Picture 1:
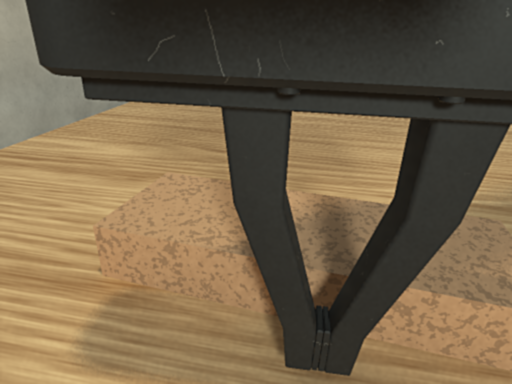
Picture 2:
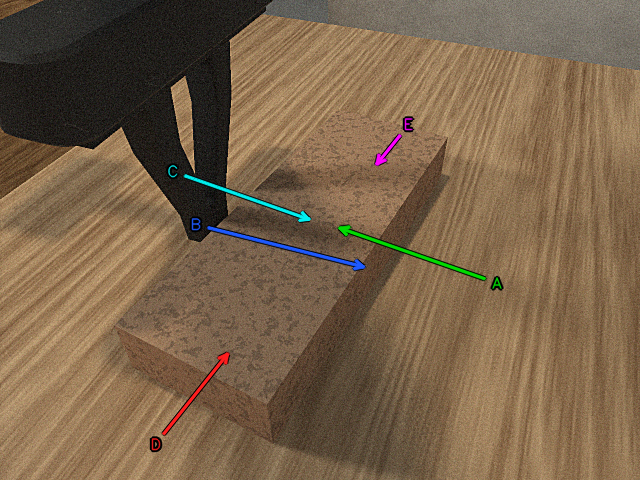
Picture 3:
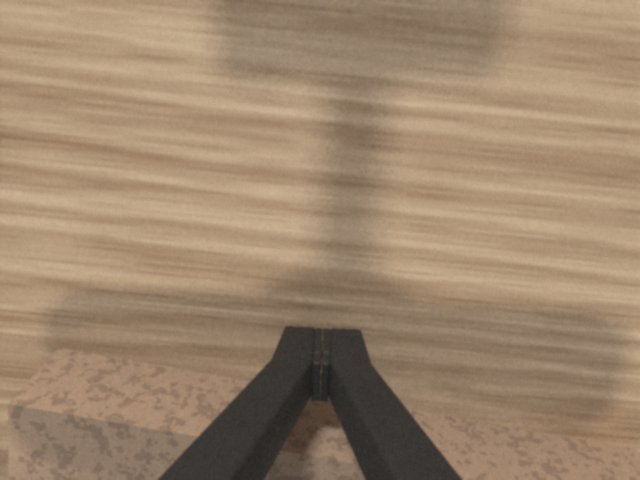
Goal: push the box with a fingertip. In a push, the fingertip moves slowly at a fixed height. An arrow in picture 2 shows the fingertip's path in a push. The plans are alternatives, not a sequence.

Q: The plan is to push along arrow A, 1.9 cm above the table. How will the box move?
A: It slides, and turns counterclockwise by about 10° (seen from above).

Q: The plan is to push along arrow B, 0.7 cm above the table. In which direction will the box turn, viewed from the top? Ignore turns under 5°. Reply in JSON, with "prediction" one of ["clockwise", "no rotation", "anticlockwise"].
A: {"prediction": "anticlockwise"}
